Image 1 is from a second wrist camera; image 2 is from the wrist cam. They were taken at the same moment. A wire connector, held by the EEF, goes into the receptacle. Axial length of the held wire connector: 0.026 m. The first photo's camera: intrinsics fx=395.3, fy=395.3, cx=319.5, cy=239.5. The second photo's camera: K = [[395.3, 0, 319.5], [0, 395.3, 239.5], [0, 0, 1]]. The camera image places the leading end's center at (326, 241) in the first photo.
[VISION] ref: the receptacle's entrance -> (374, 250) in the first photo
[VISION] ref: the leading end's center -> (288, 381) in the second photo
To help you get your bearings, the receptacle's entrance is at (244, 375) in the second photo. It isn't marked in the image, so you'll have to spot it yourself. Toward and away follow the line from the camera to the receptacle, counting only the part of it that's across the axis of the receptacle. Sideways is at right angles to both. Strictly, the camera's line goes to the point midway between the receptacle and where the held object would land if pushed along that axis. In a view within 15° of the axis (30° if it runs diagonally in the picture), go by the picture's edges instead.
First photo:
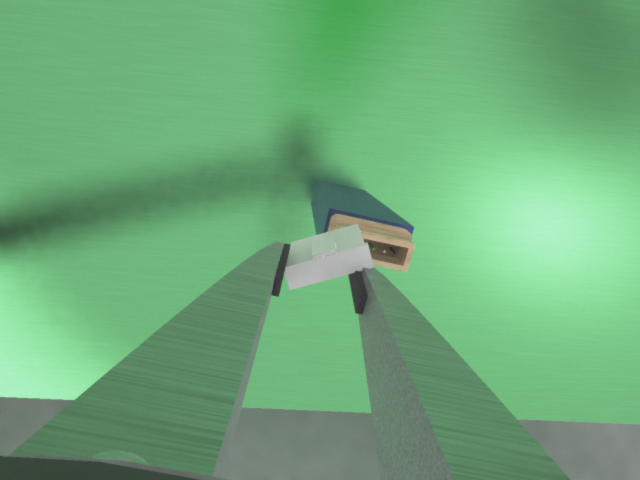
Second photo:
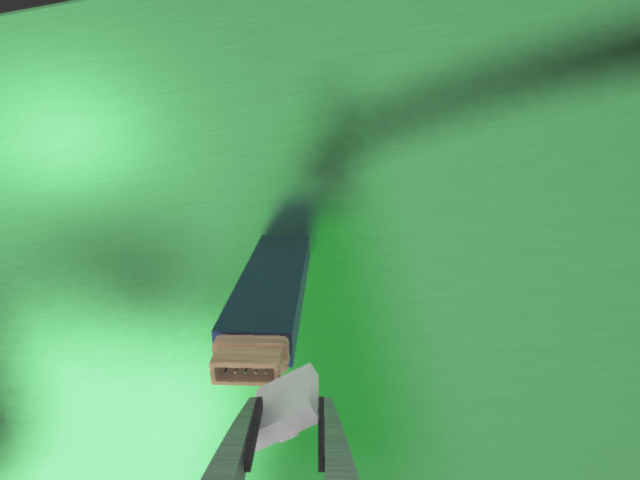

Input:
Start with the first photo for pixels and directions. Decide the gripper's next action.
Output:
Swing the wire connector's tail end 4° to the right, pivoting on its leading end. Turn it 29° clockwise, as seen from its tail end. Move the wire connector 14 mm to the right and 11 mm further from the camera. Then push it straight in.
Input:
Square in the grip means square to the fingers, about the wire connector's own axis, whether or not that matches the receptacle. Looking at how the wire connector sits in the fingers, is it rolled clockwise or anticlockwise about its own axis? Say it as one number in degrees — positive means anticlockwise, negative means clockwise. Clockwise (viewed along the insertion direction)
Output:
29
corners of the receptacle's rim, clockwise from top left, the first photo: (344, 234), (408, 248), (403, 265), (339, 252)
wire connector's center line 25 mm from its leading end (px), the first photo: (328, 266)
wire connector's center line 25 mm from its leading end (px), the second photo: (282, 428)
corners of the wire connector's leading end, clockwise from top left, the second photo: (257, 387), (310, 361), (318, 374), (266, 400)
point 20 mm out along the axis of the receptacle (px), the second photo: (232, 412)
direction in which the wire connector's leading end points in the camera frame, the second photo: [0.00, -0.28, 0.96]
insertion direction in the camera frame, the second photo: [0.04, -0.34, 0.94]
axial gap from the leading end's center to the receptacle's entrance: 3 mm
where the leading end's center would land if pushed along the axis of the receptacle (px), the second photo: (288, 376)
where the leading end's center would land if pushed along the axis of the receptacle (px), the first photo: (326, 239)
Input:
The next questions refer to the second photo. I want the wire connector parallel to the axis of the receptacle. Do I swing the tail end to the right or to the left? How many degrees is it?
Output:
left, 1°
